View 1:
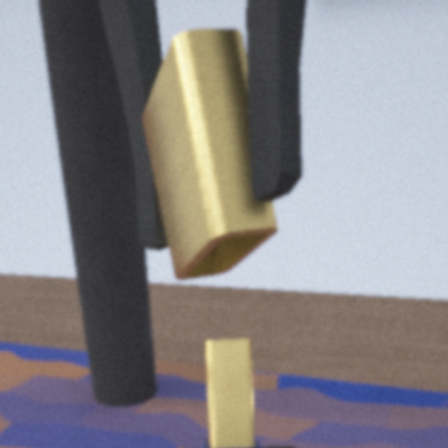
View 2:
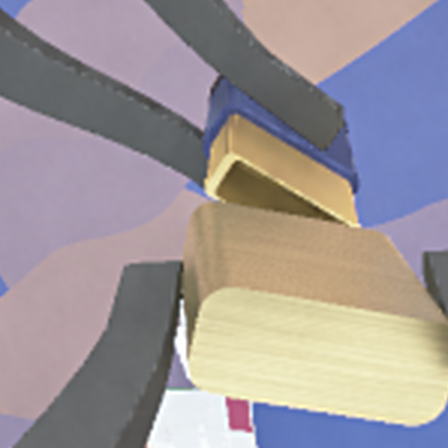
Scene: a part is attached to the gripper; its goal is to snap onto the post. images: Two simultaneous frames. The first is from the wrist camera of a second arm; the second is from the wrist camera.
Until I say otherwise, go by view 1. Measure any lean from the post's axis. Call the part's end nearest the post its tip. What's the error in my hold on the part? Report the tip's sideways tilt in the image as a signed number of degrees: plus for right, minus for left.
9°
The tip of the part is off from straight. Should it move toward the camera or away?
away
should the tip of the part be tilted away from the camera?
yes
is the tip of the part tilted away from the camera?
no
